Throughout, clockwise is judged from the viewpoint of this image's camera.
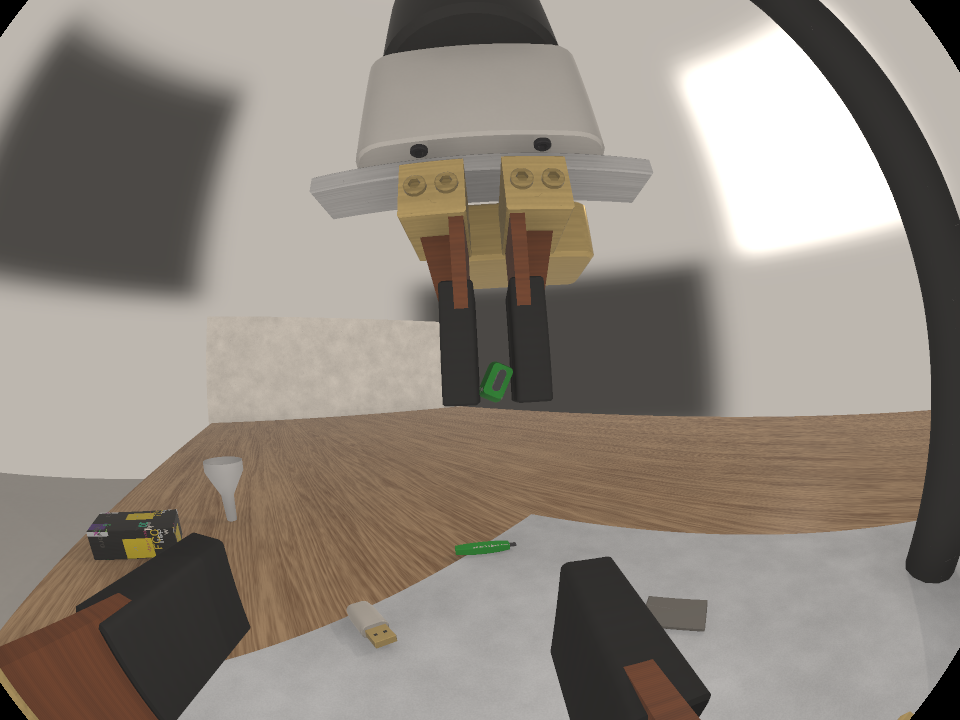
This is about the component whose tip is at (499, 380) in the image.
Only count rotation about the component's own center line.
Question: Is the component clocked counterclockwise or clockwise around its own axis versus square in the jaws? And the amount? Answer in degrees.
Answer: Clockwise, 26.0°
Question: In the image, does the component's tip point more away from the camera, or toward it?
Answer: Toward
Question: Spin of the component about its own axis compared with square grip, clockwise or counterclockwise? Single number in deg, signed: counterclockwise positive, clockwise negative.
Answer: -26.0
